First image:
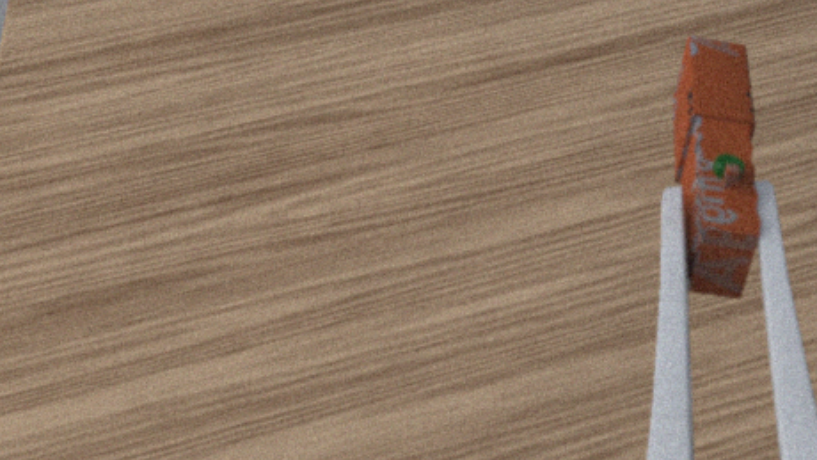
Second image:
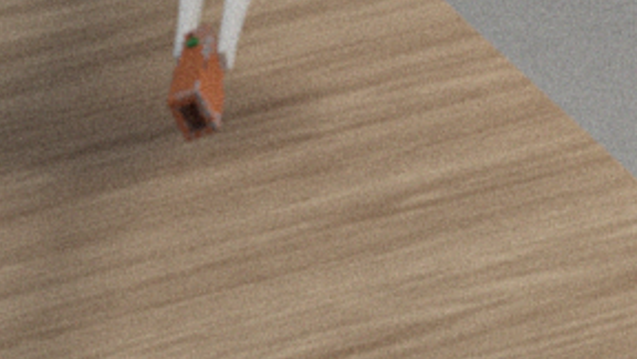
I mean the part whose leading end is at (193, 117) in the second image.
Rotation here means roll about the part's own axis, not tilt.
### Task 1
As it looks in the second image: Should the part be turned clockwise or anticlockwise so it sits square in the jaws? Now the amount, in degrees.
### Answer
Clockwise, 15.9°
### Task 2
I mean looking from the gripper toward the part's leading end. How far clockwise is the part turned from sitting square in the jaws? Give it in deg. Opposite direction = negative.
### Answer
+15.9
